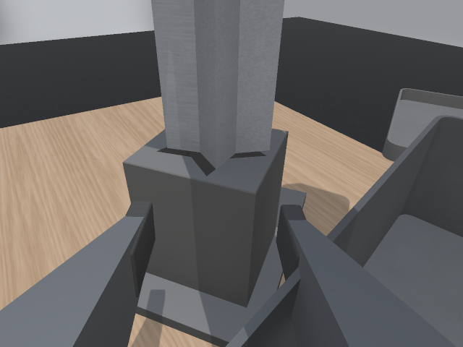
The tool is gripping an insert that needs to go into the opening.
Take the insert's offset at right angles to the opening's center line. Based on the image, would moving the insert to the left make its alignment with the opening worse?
No
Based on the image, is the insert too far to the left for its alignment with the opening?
No
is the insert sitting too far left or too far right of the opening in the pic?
too far right
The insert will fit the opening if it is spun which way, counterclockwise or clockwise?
clockwise
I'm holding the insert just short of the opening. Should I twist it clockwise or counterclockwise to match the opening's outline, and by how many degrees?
Clockwise, 2 degrees.
